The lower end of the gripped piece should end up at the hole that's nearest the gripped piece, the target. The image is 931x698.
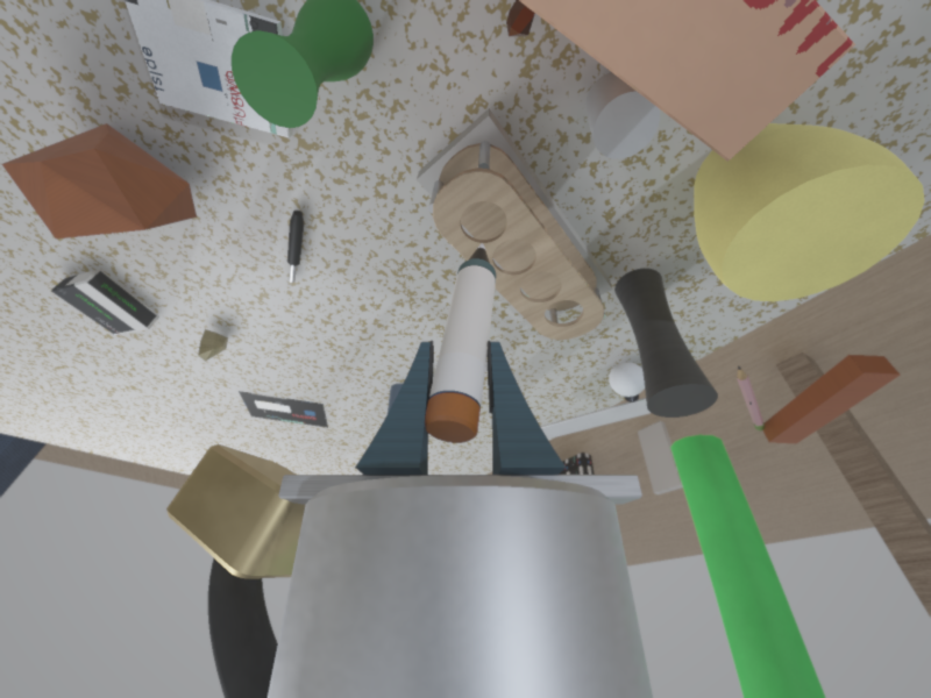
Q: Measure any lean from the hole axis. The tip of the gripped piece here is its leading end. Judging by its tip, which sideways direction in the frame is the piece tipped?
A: Right

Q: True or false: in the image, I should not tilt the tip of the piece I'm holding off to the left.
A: False

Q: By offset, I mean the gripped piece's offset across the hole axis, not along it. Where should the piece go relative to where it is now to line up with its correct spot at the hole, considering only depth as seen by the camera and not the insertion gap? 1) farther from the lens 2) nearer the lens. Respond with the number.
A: 2
